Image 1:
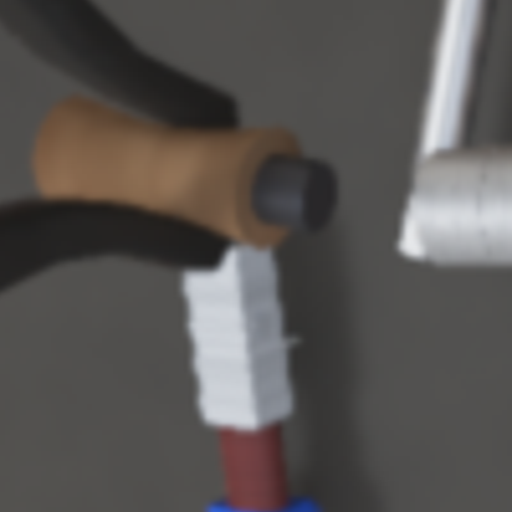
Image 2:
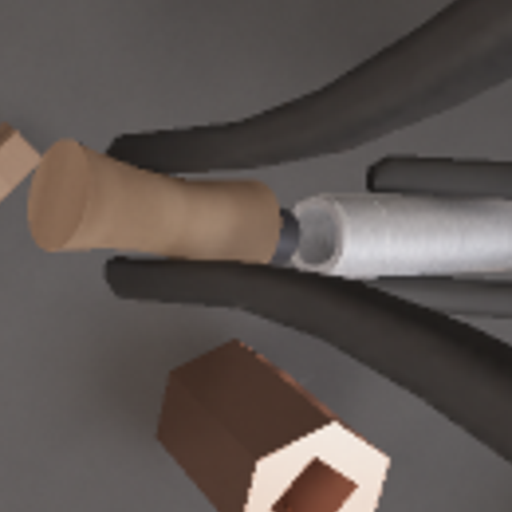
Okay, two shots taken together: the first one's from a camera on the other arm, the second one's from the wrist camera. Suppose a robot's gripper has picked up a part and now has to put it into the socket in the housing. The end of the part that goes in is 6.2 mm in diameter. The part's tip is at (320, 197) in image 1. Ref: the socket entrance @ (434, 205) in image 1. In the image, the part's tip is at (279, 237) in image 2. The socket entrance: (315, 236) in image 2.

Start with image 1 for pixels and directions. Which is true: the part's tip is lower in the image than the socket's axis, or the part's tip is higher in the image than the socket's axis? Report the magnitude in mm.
0.7 mm higher
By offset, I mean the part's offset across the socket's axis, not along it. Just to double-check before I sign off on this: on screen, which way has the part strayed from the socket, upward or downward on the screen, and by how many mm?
Upward, 0.7 mm
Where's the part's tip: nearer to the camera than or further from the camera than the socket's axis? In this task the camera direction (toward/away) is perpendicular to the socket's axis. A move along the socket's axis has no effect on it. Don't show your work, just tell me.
Nearer
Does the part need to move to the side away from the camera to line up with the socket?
Yes
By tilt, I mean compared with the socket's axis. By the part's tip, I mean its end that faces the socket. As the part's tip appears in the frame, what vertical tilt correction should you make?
Tip tilted up
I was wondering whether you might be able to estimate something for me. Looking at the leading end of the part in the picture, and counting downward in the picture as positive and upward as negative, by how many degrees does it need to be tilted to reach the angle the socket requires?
-9.2°
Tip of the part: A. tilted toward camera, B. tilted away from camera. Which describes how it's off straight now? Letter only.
A
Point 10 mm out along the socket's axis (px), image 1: (329, 205)
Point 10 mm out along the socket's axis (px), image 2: (245, 238)
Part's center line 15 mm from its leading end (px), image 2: (164, 215)
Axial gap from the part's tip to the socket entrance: 8.8 mm
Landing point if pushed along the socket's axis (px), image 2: (342, 235)
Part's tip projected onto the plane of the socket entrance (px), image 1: (415, 197)
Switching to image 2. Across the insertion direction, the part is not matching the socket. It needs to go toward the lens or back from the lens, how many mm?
Back from the lens, 3.9 mm.
